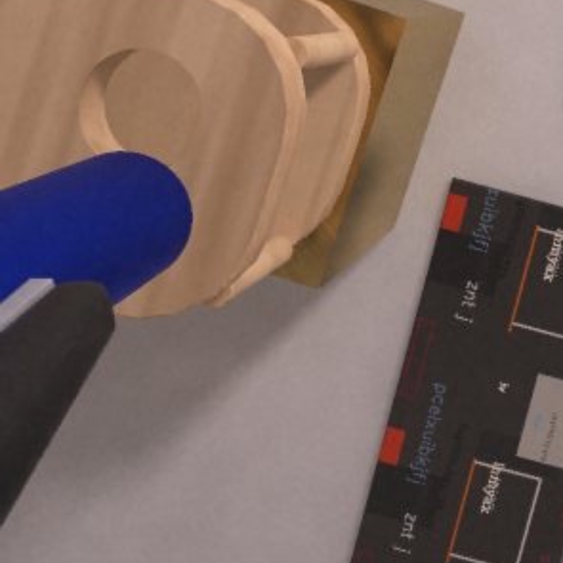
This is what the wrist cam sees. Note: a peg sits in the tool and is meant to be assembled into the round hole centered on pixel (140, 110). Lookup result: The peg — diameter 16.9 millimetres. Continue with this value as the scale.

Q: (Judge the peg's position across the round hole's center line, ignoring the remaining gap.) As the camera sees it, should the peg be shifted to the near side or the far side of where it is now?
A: the far side

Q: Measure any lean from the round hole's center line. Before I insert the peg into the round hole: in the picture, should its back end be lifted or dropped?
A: Lifted

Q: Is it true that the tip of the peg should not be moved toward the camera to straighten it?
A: No

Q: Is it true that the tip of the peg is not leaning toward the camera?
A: Yes

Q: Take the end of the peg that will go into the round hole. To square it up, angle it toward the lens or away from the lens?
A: Toward the lens

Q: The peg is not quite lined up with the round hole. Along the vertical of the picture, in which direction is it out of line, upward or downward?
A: Downward

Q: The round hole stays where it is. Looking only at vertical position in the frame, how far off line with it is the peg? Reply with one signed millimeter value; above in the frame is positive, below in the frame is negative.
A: -13 mm
